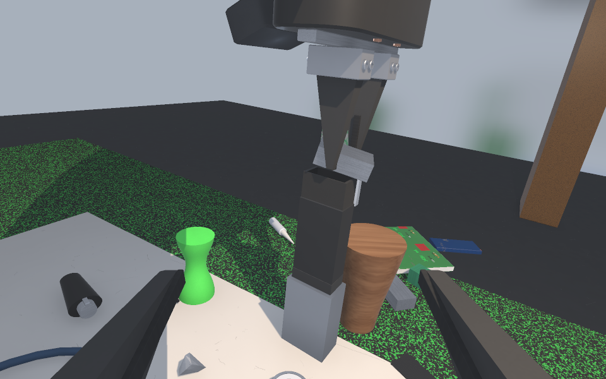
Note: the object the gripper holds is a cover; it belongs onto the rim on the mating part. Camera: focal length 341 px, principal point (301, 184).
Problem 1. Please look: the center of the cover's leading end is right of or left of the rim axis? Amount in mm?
Right, 6.6 mm

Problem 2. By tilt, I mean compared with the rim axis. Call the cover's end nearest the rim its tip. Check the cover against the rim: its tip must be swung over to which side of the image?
Right

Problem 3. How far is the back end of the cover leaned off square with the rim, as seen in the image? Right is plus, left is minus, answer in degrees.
12°

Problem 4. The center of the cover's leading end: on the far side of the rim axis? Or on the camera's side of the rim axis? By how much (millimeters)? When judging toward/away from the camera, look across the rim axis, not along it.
Hard to tell from this view: probably between 1.0 mm to the camera's side and 10.0 mm to the far side. A closer look or another angle would help.

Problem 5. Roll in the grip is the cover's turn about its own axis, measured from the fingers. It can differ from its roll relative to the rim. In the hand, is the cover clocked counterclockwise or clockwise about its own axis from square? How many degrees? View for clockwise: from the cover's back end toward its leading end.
Counterclockwise, 25°

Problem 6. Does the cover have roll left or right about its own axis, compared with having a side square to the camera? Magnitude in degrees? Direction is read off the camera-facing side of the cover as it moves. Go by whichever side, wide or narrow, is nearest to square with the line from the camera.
Right, 4°

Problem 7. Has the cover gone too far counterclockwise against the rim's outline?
Yes

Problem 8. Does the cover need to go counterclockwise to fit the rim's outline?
No

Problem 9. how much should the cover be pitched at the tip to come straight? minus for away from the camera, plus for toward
+5°
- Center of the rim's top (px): (330, 174)
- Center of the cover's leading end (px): (340, 167)
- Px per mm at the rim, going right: 1.4
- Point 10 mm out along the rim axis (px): (332, 161)
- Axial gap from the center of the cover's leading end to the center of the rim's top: 5.5 mm
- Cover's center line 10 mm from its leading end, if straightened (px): (342, 154)
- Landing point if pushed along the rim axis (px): (339, 174)
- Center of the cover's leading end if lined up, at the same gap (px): (331, 167)
